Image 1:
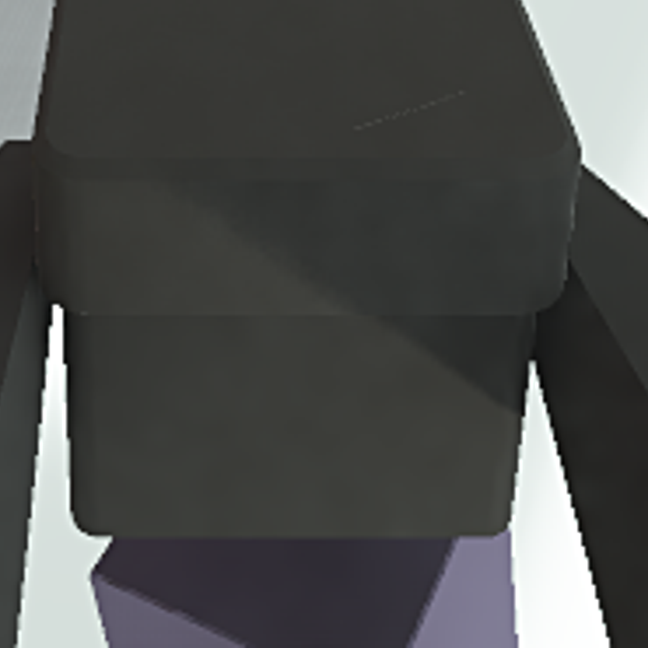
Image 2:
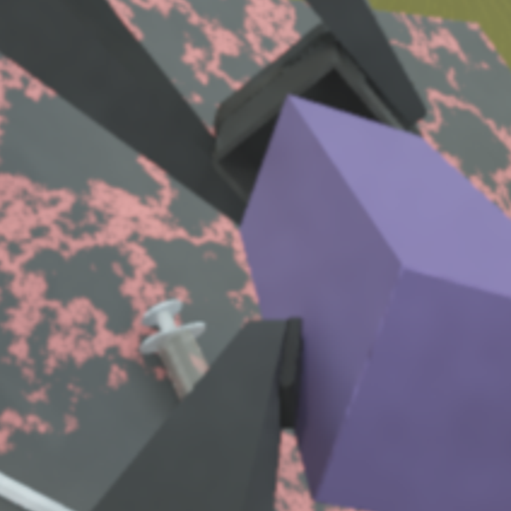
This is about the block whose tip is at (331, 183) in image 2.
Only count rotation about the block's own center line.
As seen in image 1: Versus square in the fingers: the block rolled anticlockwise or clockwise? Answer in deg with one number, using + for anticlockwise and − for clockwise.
21

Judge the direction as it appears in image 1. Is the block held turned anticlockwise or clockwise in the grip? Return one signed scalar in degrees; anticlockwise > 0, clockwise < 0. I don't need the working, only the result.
21

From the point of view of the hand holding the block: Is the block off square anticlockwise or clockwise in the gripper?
Clockwise

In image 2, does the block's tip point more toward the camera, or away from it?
Away

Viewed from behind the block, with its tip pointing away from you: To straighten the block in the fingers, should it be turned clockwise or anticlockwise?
Anticlockwise
